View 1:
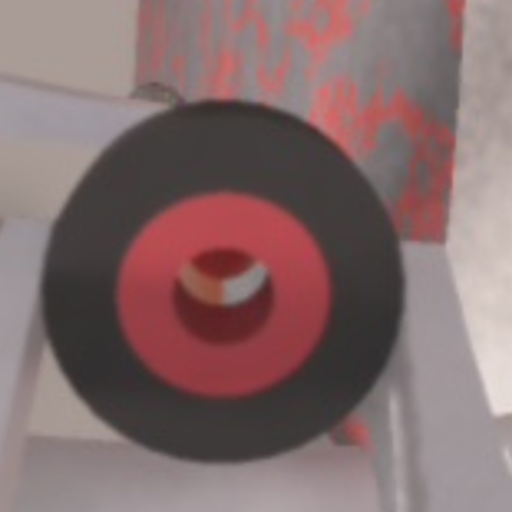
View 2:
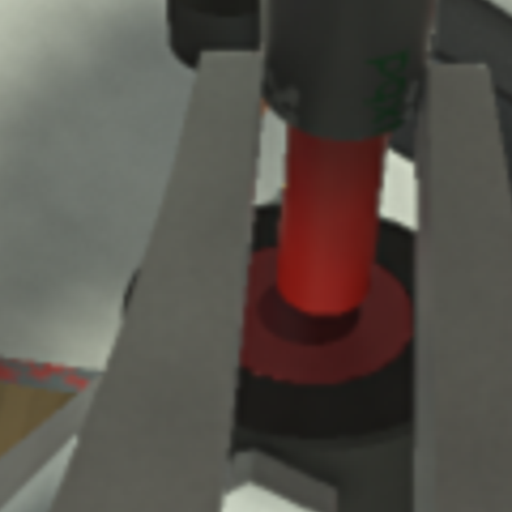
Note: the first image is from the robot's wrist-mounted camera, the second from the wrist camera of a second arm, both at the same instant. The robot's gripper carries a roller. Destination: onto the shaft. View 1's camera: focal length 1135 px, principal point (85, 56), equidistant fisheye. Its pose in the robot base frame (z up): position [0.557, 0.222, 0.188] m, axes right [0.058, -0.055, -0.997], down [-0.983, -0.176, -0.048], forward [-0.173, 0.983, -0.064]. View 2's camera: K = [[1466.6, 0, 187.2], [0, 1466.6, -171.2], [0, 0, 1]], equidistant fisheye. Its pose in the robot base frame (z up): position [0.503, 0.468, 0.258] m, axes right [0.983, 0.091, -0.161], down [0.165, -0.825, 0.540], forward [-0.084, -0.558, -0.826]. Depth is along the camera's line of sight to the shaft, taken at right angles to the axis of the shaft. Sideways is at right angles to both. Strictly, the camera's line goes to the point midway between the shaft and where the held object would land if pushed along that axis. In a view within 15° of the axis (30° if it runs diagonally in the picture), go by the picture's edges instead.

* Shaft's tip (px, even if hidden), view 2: (322, 290)
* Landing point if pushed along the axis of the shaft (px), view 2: (310, 294)
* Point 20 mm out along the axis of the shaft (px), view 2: (310, 406)

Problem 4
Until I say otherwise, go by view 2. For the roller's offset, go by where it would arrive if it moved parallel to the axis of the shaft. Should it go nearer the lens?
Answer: No

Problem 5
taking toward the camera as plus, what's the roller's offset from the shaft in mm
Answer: +0.6 mm
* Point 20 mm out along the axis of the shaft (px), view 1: (251, 292)
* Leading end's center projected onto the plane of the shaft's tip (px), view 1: (219, 255)
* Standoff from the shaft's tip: 2.5 mm

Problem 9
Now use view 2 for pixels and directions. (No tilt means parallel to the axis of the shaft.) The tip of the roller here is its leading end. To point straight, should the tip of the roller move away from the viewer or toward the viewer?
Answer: toward

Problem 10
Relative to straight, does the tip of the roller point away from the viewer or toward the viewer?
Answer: away

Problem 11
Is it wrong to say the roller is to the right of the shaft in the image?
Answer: Yes

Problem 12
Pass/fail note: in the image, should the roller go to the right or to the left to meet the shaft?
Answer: To the right
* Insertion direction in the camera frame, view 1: [-0.01, -0.08, 1.00]
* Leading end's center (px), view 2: (308, 310)
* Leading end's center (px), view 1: (222, 260)
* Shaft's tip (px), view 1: (225, 245)
